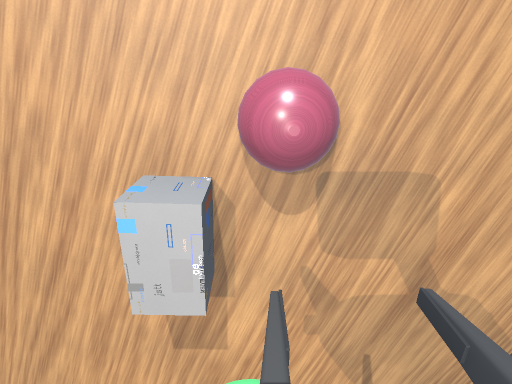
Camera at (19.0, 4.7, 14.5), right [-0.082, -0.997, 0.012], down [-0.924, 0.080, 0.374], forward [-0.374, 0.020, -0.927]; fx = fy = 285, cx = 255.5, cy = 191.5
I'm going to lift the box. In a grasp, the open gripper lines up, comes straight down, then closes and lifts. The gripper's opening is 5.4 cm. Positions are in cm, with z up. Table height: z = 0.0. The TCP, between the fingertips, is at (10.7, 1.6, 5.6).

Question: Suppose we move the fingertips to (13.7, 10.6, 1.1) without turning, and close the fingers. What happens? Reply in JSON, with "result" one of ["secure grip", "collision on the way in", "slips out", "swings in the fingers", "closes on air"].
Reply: {"result": "collision on the way in"}

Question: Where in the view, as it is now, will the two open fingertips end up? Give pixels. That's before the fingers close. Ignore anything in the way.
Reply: (94, 198) and (200, 197)

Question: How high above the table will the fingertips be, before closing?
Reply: 1.1 cm

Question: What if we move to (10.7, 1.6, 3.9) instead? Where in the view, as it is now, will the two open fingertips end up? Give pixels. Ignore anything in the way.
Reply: (277, 270) and (397, 268)

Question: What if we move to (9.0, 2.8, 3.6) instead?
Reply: (253, 296) and (364, 294)

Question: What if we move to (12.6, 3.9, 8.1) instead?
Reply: (206, 311) and (393, 308)

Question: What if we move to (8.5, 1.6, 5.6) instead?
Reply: (283, 336) and (411, 334)

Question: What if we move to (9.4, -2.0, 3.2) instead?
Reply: (352, 277) and (462, 276)

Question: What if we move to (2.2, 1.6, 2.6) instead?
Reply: (283, 370) and (372, 369)
